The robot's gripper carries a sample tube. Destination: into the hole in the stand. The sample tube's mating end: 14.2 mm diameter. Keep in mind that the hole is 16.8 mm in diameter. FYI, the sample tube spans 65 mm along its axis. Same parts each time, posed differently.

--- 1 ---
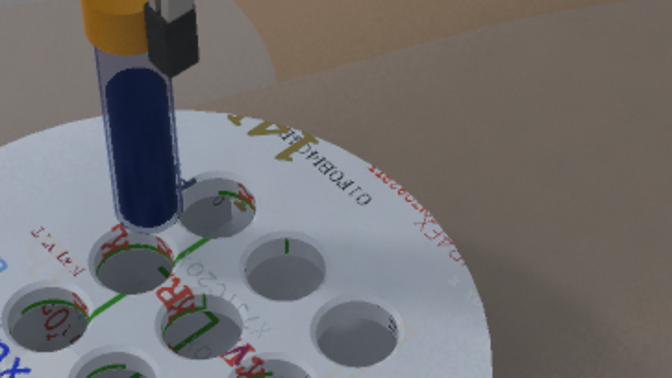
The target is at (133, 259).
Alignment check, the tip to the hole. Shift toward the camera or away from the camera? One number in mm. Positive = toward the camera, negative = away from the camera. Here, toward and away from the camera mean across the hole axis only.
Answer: 3
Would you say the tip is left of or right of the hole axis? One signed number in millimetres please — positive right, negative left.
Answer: 4
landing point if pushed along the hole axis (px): (153, 245)

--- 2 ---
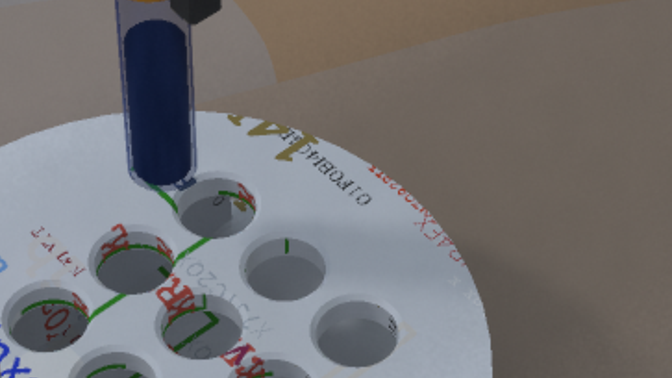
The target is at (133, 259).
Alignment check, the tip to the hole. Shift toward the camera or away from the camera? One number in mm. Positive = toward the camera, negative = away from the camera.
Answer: 6
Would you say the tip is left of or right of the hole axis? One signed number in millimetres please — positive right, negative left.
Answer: 8
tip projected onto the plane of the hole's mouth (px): (169, 234)

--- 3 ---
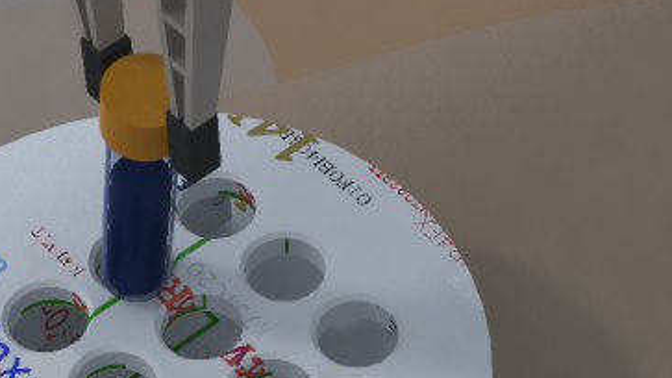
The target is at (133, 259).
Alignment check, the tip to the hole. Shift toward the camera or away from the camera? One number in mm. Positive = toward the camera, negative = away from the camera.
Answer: -5
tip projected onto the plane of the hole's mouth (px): (135, 278)
